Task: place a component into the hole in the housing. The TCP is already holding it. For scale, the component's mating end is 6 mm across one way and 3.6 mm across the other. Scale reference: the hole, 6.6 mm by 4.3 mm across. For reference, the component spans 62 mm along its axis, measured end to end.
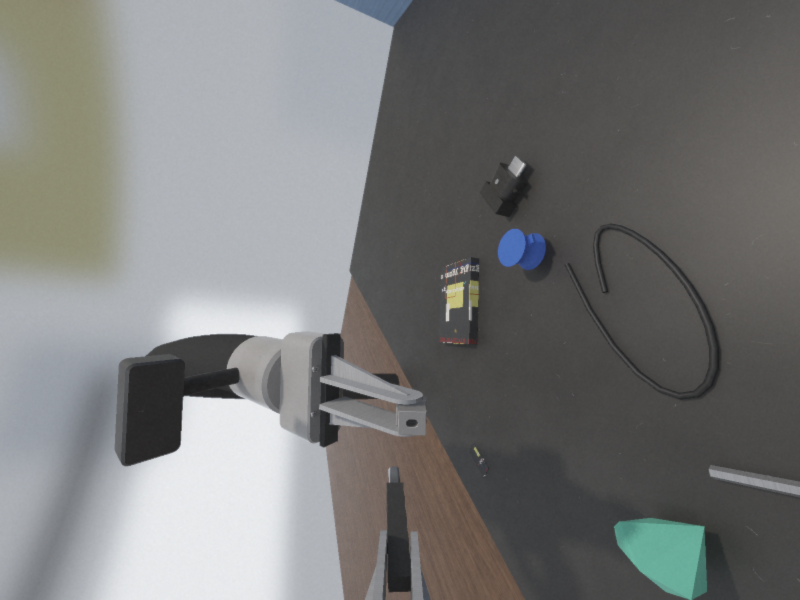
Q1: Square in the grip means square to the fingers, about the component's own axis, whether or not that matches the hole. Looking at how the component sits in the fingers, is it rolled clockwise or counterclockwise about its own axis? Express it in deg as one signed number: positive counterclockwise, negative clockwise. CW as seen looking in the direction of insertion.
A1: 0
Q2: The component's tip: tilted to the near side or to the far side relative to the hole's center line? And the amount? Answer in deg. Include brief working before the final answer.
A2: Tip at [394, 469]
50 mm back along its center line: [398, 553]
If it were straight, that would be at [390, 542]
The difference has a component of 11.0 px to the far side
At about 2.61 px/mm, that's 11.0 / 2.61 = 4.2 mm
Its rear end leans asin(4.2 / 50) = 5° that way, so its tip points to the near side
=> 5° to the near side
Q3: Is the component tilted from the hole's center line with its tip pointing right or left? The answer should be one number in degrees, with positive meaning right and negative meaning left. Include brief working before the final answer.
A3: Tip at [394, 469]
50 mm back along its center line: [398, 553]
If it were straight, that would be at [390, 542]
The difference has a component of 7.6 px right
At about 2.59 px/mm, that's 7.6 / 2.59 = 2.9 mm
Its rear end leans asin(2.9 / 50) = 3° that way, so its tip points left
=> -3
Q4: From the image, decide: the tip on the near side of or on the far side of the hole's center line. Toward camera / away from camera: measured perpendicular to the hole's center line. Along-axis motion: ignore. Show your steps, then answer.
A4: Tip at [394, 469], hole at [412, 423]
Gap along the axis ≈ 6.7 mm
Pushed straight in, it lands at [394, 463]
Its miss has a component of 39.7 px to the far side
Scale that way ≈ 1.75 px/mm
Offset = 39.7 / 1.75 = 22.7 mm
=> Far side
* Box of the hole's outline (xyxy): [406, 419, 417, 427]
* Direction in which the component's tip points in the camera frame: [-0.04, -0.08, 1.00]
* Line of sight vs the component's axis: 34°
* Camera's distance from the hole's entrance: 18.8 cm
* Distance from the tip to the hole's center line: 25.0 mm
